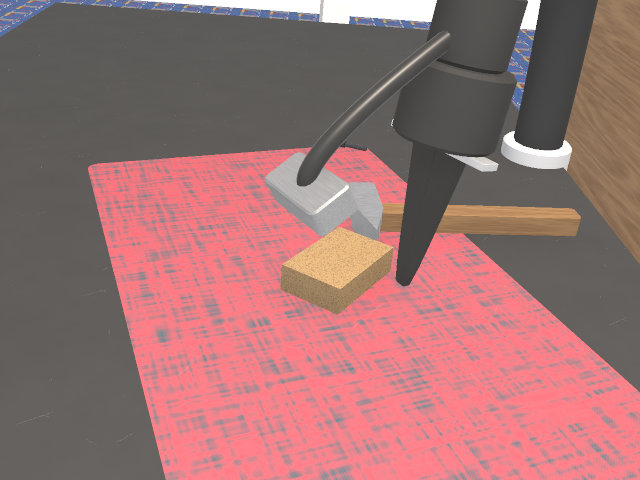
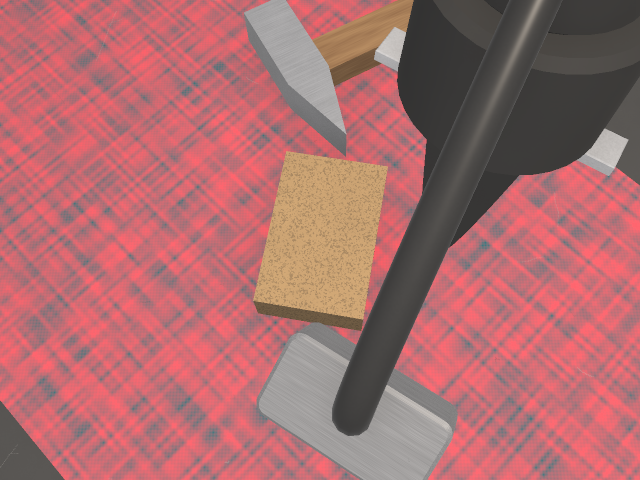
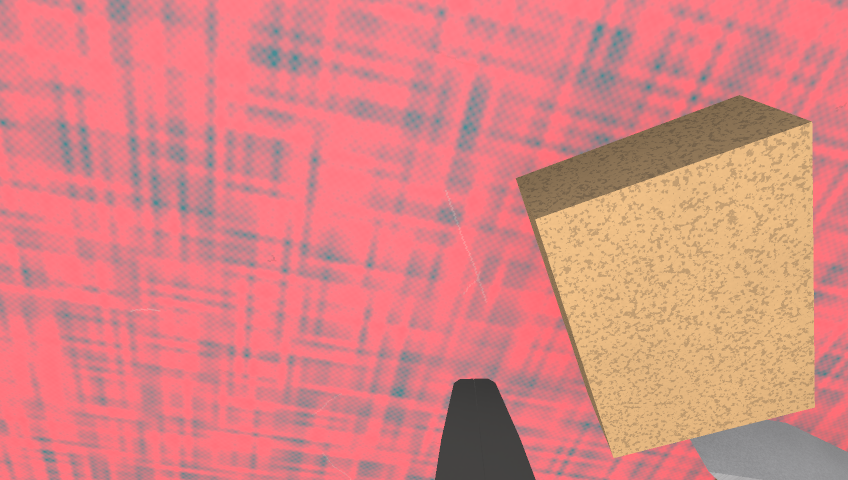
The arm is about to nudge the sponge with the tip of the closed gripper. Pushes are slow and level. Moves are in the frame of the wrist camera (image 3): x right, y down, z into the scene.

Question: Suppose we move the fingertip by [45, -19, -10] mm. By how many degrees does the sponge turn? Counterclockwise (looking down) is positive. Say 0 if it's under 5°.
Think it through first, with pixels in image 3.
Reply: The push goes from [473, 382] to [636, 326].
In image 3, it goes mostly right.
The center of mass is at [669, 296]. Projected to the push's height, it's at [681, 311].
The push's line passes through the center of mass.
Pushing right, through the center of mass, slides it with almost no turn.
Answer: 0

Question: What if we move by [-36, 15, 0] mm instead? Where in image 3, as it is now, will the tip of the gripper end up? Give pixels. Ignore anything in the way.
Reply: [353, 431]

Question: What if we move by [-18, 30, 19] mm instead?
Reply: [413, 453]
